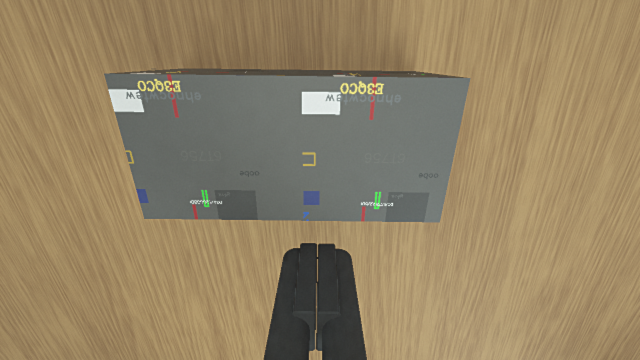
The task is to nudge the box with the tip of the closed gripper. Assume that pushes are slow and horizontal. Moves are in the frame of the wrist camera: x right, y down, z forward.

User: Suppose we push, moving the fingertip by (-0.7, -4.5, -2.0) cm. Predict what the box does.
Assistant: It slides along with almost no turn.
